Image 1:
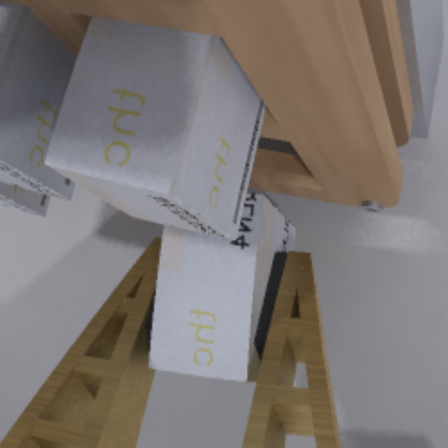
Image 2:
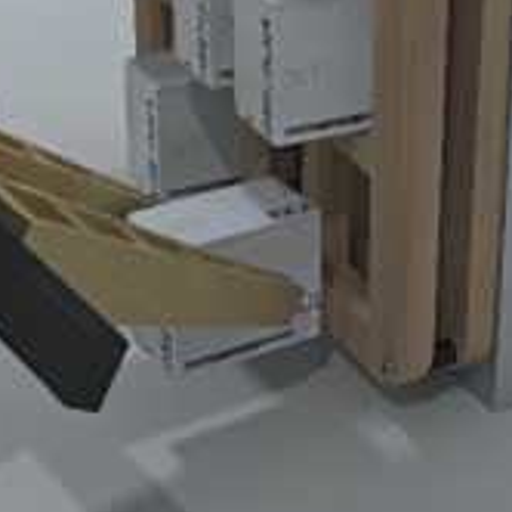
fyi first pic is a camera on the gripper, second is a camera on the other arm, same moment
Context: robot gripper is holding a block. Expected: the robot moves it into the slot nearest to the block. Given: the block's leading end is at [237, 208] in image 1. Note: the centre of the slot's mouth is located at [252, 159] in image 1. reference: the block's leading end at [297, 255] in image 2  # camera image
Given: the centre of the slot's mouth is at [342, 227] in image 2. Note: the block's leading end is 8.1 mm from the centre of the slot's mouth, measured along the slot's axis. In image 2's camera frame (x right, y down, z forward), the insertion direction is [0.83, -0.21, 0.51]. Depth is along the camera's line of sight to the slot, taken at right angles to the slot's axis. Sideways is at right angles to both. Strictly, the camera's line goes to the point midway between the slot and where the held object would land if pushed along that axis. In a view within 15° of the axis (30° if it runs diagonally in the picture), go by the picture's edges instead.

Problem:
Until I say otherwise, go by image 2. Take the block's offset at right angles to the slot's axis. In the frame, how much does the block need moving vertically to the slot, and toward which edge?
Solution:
3 mm, toward the top edge

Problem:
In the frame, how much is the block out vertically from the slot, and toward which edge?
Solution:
3 mm, toward the bottom edge

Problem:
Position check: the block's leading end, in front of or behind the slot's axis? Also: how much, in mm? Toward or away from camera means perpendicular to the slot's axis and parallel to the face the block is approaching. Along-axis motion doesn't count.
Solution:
5 mm behind

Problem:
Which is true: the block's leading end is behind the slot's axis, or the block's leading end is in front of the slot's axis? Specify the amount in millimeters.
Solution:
5 mm behind

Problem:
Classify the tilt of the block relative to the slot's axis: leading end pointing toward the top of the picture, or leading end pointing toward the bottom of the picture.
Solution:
up

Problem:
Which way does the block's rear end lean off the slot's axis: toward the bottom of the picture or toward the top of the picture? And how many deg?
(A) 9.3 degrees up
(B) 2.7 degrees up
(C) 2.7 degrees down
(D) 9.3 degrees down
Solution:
C

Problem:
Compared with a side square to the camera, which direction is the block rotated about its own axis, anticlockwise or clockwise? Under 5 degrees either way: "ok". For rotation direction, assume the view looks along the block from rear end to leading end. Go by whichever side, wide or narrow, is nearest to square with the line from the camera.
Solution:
clockwise

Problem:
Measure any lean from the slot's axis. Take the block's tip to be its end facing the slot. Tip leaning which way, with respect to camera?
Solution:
Away from the camera.

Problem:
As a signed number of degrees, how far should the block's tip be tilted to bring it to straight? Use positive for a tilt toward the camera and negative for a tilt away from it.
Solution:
+5.2°
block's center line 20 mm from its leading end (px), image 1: [225, 320]
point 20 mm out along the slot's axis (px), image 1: [228, 271]
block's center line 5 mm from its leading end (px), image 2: [274, 261]
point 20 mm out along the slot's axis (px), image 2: [243, 250]
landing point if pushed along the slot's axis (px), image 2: [336, 245]
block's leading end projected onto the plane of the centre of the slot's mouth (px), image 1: [246, 164]
